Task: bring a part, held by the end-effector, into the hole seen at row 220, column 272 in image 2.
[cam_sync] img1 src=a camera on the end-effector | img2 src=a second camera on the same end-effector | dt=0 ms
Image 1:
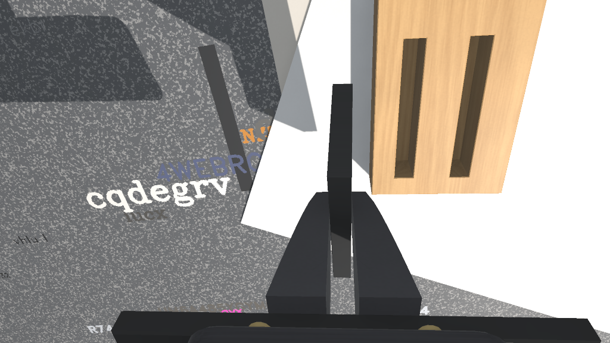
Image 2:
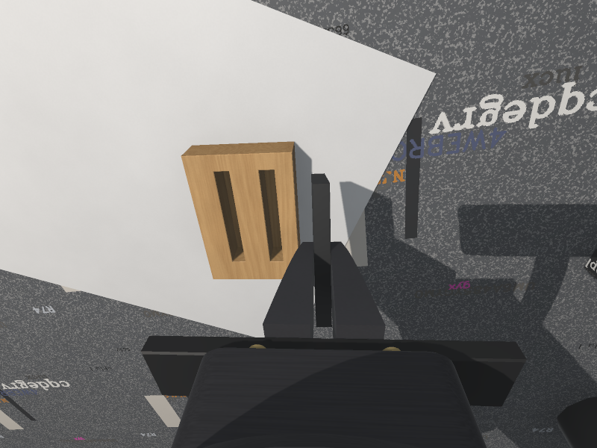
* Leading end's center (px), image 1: [343, 146]
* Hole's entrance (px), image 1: [408, 114]
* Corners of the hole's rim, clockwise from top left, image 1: [403, 39], [426, 38], [413, 177], [394, 177]
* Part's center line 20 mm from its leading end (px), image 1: [342, 188]
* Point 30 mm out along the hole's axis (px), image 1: [422, 149]
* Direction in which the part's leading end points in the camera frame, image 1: [0.08, -0.76, 0.64]
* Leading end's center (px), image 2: [319, 232]
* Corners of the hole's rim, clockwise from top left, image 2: [258, 170], [274, 170], [283, 261], [270, 261]
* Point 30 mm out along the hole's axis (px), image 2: [264, 251]
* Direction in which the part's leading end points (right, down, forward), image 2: [0.04, -0.25, 0.97]
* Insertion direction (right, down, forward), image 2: [0.07, -0.54, 0.84]
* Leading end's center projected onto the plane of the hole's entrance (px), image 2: [319, 213]
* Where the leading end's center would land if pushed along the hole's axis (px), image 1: [342, 125]

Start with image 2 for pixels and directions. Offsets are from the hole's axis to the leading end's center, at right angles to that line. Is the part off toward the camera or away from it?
toward

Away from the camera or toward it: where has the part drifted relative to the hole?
Toward it

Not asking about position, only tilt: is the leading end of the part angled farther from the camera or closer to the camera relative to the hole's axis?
Farther

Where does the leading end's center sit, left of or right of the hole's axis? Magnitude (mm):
26.0 mm right

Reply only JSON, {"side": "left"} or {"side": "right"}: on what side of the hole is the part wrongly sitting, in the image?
{"side": "right"}

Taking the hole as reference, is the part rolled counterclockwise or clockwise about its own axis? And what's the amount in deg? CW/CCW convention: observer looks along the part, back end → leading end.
0 degrees

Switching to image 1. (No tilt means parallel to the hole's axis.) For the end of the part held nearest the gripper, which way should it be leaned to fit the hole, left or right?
right

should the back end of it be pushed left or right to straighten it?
right
